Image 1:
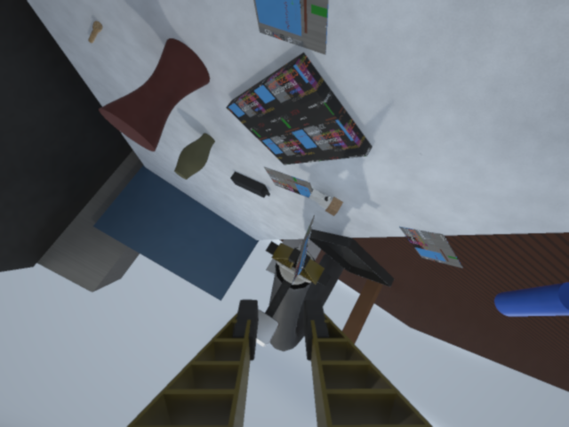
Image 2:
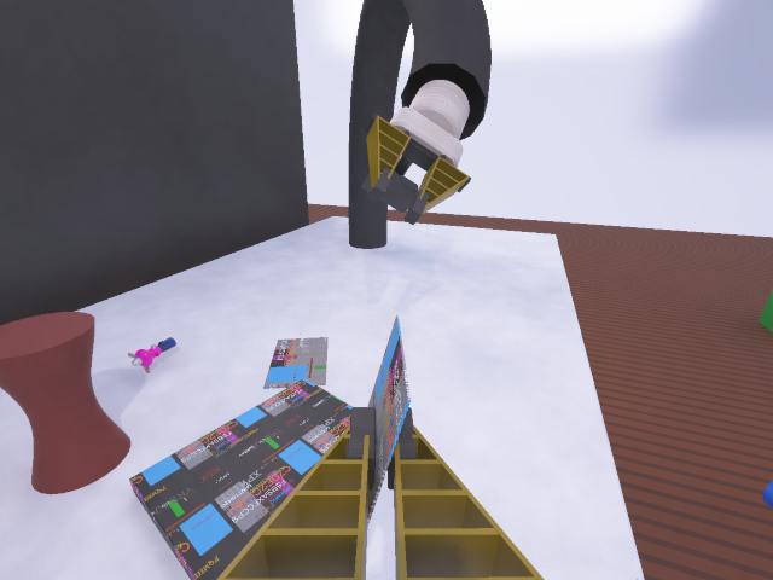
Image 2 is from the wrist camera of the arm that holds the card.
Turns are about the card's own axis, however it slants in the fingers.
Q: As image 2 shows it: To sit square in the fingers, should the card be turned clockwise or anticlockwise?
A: Anticlockwise
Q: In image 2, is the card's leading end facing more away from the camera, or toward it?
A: Away
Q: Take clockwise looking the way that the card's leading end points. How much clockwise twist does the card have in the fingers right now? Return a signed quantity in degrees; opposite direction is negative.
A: 16
